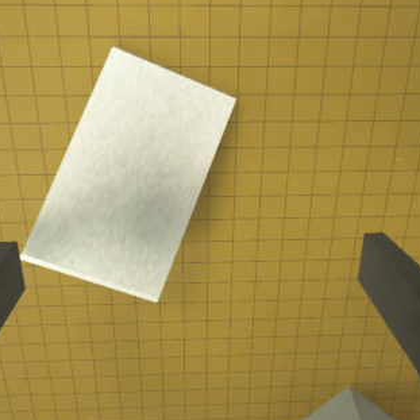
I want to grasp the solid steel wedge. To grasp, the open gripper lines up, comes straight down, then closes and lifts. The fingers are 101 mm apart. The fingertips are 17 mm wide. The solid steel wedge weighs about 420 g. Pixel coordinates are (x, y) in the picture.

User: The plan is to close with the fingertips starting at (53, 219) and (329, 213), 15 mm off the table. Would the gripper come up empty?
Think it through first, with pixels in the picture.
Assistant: Way in: a finger hits the solid steel wedge at (39, 264).
Answer: Yes
